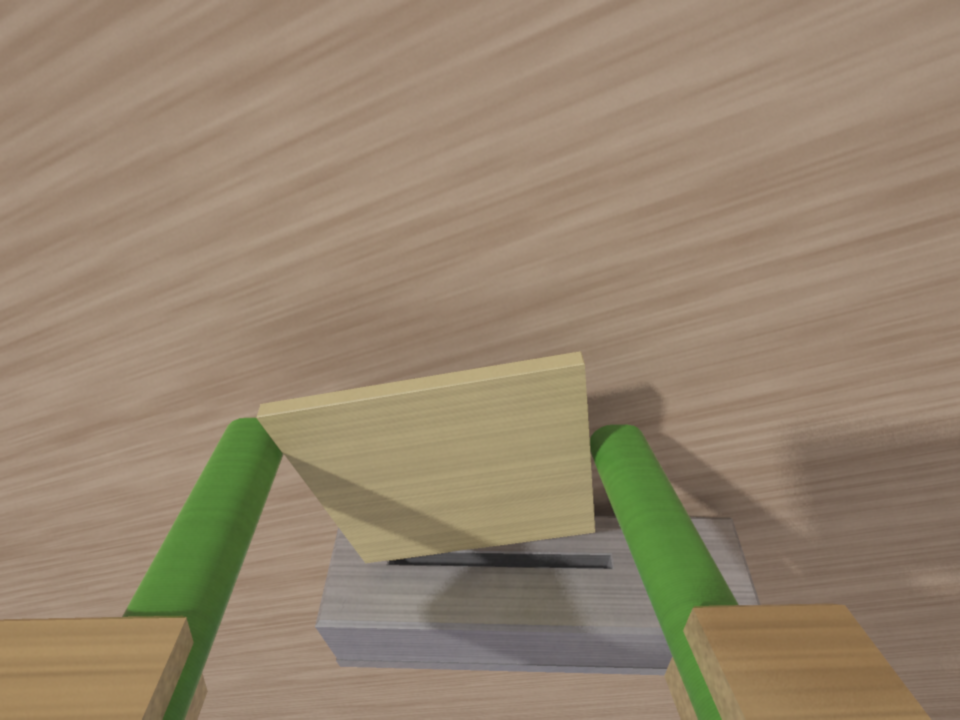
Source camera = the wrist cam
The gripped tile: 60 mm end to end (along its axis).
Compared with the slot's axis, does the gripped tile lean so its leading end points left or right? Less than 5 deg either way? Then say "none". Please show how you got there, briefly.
Leading end at (477, 542)
50 mm back along its center line: (429, 419)
If it were straight, that would be at (469, 417)
The difference has a component of 40.2 px left
At about 5.35 px/mm, that's 40.2 / 5.35 = 7.5 mm
Its tail end leans asin(7.5 / 50) = 9° that way, so its leading end points right
Final answer: Right
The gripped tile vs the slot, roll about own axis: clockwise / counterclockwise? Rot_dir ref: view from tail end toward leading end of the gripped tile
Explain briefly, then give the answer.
Across its leading end, its midline runs from (366, 557) to (593, 526)
Matched to the slot, that would run from (367, 548) to (595, 536)
So it's rolled about 5° counterclockwise
Final answer: Counterclockwise
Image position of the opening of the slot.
(499, 559)
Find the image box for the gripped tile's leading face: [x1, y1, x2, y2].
[365, 521, 594, 563]
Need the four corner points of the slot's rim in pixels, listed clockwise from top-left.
(390, 550), (610, 554), (612, 568), (388, 564)
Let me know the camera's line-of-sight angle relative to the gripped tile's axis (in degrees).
28 deg
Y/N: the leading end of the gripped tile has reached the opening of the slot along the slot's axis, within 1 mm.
No
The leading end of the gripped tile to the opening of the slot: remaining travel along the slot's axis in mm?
9.4 mm
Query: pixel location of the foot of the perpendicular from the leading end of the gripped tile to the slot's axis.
(499, 542)
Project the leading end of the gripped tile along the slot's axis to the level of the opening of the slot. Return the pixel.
(478, 559)
